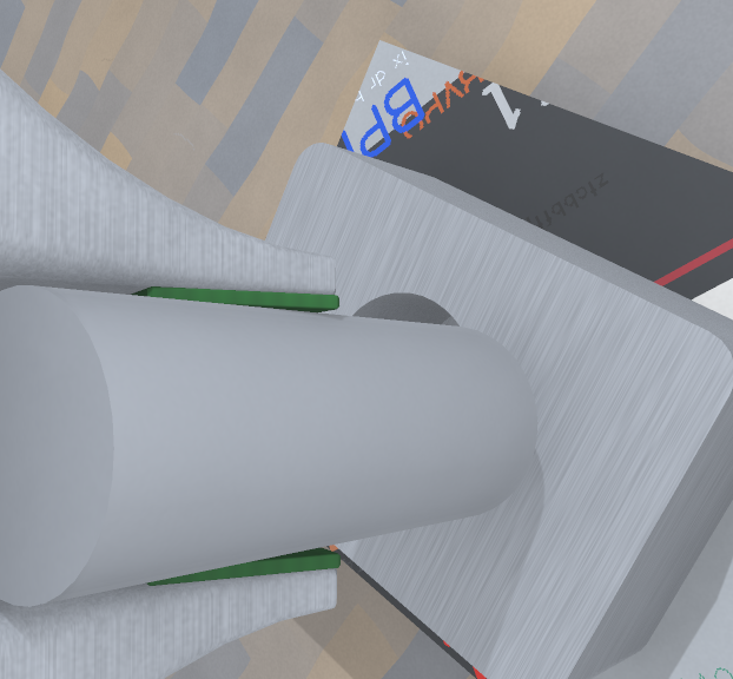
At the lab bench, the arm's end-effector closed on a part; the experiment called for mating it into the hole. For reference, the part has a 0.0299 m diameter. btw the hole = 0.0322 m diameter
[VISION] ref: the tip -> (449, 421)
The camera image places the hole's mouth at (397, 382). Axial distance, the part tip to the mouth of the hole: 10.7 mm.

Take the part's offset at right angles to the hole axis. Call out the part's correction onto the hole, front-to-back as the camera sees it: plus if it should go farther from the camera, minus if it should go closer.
+17.3 mm

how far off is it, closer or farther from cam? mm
closer, 17.3 mm
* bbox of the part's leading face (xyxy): [373, 326, 536, 517]
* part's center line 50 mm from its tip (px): (217, 433)
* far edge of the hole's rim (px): (327, 384)
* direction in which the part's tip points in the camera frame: [0.66, 0.04, 0.75]
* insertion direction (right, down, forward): [0.66, 0.04, 0.75]
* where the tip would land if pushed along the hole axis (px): (484, 419)
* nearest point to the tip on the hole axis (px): (360, 382)
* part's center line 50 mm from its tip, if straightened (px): (217, 433)
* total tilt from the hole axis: 0°
